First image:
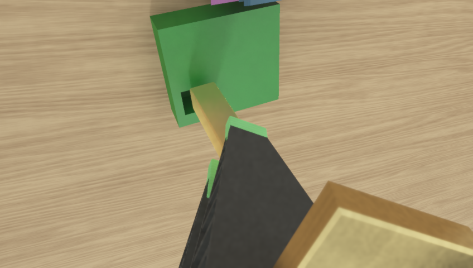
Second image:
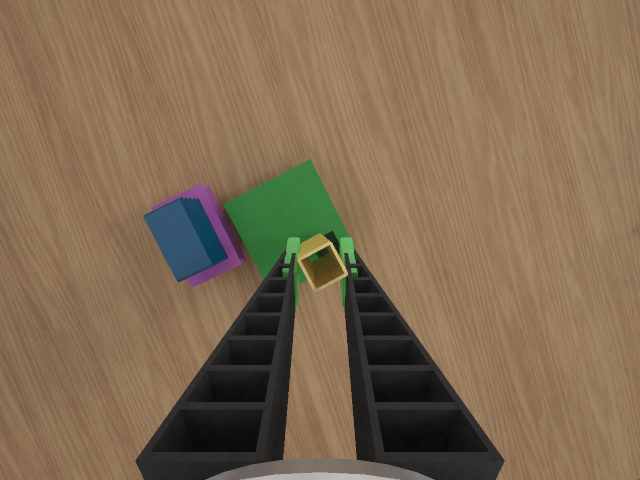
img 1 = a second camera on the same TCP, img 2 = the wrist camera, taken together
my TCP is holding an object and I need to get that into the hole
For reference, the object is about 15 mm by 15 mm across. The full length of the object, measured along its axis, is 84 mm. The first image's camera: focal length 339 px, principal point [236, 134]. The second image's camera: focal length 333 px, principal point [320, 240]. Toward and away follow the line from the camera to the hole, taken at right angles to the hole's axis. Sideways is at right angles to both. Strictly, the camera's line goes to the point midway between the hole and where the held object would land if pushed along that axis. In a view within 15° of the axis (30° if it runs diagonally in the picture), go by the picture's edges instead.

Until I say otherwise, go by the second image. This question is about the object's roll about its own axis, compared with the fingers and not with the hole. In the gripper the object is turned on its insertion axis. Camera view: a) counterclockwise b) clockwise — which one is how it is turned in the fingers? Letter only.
a

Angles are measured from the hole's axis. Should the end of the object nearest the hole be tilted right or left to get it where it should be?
right

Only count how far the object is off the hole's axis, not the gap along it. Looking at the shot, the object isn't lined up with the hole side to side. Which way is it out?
Left

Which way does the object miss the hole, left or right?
left

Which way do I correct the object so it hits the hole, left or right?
right

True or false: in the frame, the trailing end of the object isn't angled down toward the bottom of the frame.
True

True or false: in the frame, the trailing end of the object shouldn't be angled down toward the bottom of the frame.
False
